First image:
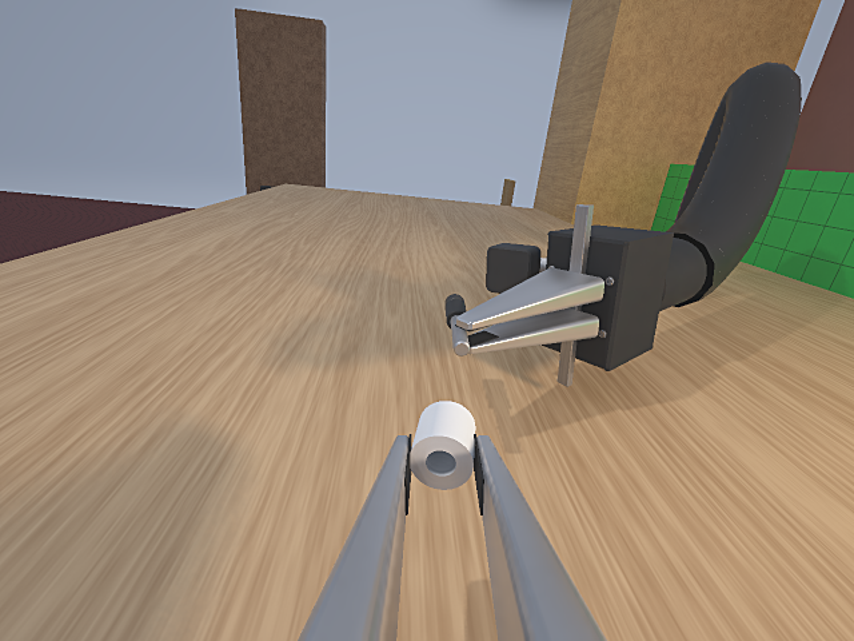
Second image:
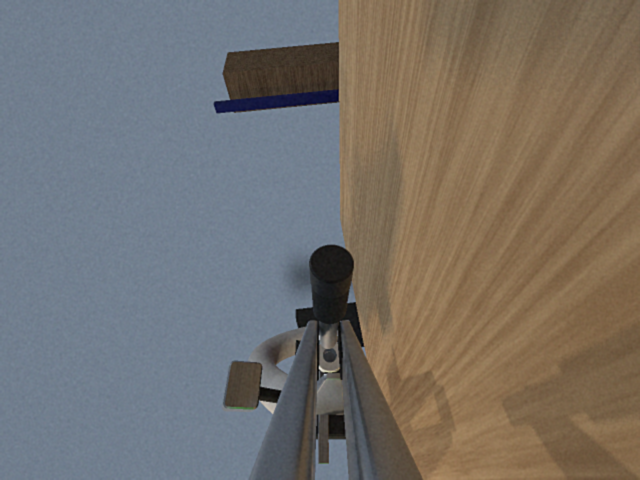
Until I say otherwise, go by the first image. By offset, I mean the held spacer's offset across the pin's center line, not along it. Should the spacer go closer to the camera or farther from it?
Closer
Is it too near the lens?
No
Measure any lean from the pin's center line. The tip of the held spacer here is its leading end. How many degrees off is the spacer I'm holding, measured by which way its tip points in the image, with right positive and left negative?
7°
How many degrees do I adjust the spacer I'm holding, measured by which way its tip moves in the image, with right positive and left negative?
-7°
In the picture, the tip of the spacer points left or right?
right
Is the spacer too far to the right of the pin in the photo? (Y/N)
N
